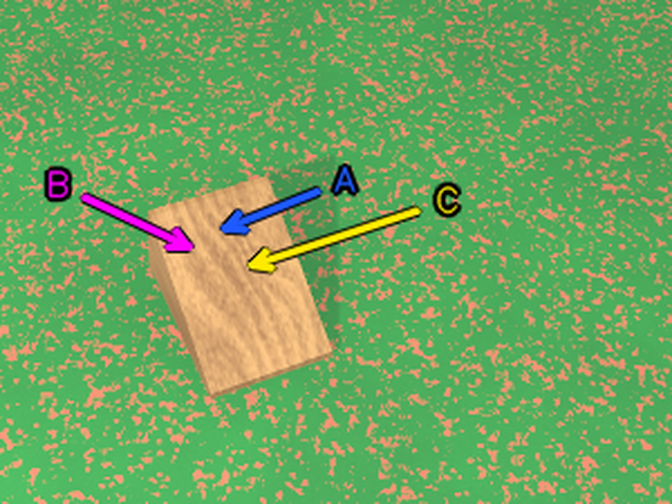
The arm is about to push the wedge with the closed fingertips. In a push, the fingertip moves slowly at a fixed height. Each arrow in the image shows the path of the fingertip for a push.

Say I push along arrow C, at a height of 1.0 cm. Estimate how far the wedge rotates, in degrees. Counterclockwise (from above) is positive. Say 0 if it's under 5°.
0
